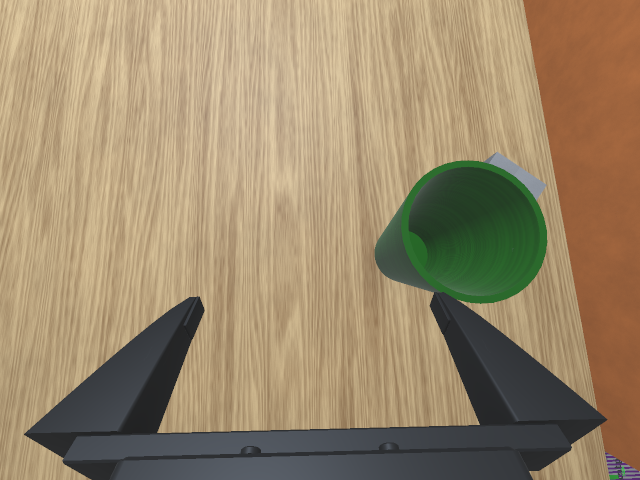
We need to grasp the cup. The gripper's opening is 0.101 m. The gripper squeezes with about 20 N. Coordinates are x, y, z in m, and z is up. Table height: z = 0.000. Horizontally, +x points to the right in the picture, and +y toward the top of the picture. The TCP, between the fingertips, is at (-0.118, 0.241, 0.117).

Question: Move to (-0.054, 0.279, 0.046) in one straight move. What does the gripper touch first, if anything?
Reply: The cup

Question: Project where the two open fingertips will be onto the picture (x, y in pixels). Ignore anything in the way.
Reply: (337, 243) and (474, 241)

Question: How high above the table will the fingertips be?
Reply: 0.046 m

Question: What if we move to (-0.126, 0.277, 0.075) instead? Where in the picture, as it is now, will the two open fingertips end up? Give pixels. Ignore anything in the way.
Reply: (222, 240) and (385, 237)

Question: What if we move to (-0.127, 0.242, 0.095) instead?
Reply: (203, 298) and (396, 295)

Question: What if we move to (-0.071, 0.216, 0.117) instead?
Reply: (310, 365) and (545, 360)

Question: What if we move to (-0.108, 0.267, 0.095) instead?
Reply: (241, 250) and (429, 247)
